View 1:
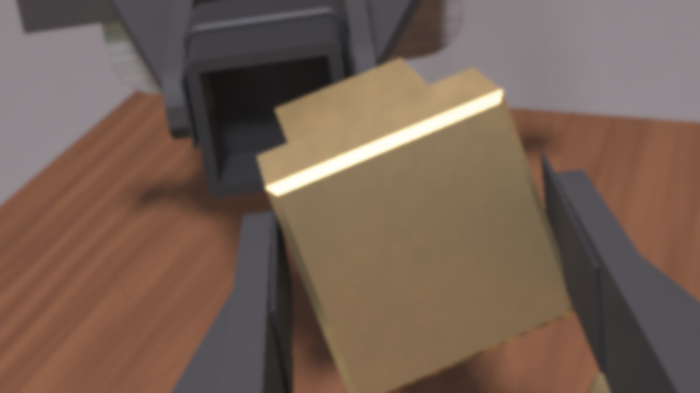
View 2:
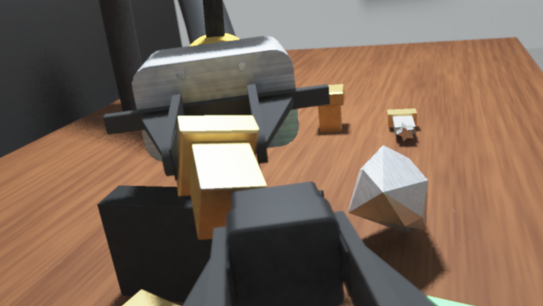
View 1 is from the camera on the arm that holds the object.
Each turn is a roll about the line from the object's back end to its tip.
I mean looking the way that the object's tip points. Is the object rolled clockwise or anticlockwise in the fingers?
anticlockwise
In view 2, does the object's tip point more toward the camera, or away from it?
toward
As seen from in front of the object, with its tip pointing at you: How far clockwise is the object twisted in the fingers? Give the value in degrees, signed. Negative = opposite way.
12
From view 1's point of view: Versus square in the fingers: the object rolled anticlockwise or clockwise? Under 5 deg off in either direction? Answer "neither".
anticlockwise
